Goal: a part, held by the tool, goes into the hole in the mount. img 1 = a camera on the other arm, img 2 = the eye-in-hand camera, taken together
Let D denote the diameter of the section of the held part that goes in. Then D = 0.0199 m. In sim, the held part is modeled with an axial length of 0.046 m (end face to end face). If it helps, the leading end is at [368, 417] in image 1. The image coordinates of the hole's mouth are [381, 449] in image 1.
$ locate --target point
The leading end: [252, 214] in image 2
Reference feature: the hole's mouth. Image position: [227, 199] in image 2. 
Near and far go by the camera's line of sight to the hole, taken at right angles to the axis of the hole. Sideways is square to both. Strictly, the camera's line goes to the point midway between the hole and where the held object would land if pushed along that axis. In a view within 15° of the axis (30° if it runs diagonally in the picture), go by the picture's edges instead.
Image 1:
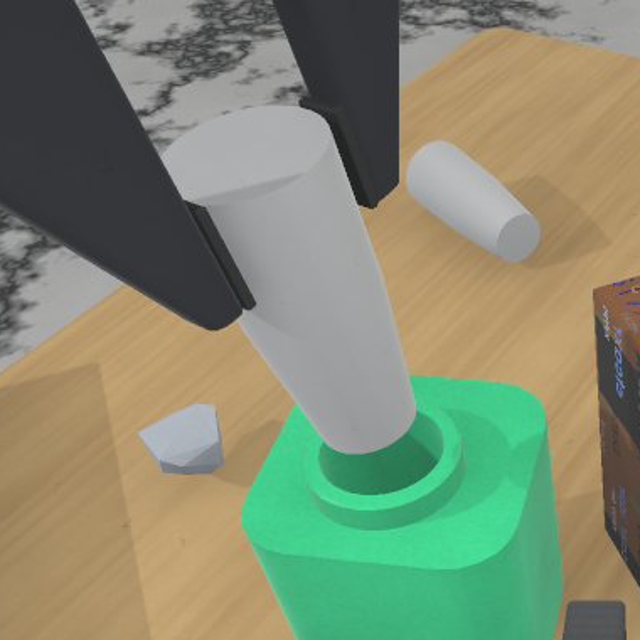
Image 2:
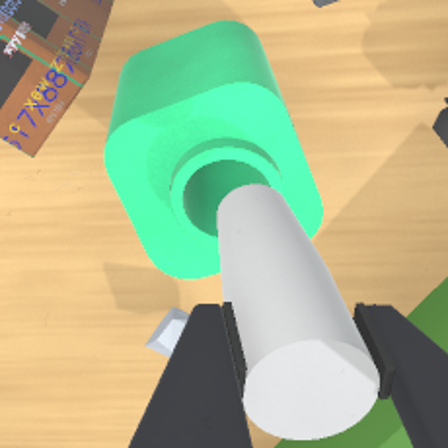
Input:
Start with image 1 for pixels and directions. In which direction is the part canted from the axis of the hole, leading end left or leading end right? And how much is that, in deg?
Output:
right, 6.6°
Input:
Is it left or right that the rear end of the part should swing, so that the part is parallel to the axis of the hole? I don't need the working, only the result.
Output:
right
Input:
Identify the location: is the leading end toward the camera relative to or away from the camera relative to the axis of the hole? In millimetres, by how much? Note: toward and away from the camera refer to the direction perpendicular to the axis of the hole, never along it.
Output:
toward, 5.9 mm
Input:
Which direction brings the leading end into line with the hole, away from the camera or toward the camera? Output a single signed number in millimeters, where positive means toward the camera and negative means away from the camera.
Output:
-5.9
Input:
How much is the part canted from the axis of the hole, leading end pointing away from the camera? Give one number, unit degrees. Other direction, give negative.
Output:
0.5
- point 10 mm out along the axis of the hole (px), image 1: [369, 405]
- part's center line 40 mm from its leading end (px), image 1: [263, 194]
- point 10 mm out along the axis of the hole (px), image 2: [230, 223]
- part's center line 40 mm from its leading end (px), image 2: [300, 361]
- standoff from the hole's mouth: 12.8 mm
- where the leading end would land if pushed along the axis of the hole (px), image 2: [246, 184]
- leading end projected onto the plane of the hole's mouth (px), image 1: [384, 474]
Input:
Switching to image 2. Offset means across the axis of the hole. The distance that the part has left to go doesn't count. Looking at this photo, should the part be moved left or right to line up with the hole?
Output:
It should be moved left.
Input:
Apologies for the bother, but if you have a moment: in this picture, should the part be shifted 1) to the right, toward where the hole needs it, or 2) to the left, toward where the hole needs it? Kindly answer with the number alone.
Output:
2
